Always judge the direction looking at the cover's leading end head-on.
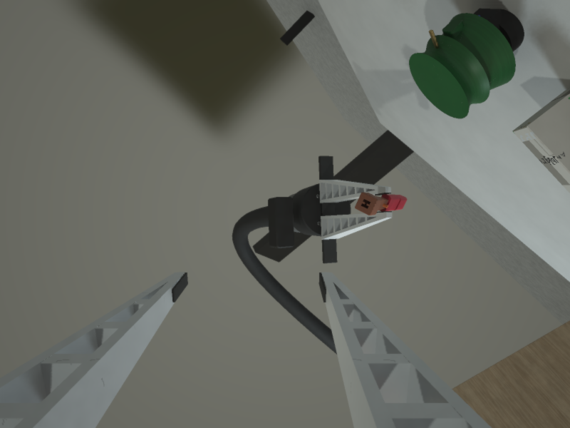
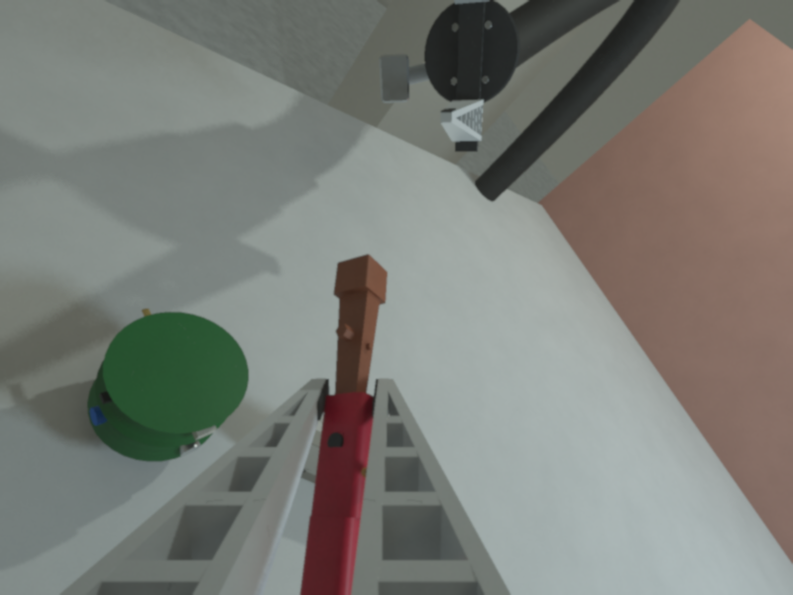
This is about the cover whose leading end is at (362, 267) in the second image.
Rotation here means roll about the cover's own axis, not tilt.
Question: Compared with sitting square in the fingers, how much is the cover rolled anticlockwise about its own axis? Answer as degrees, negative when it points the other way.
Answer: -29
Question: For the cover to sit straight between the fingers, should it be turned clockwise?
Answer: No
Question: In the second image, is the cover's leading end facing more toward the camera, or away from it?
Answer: Away
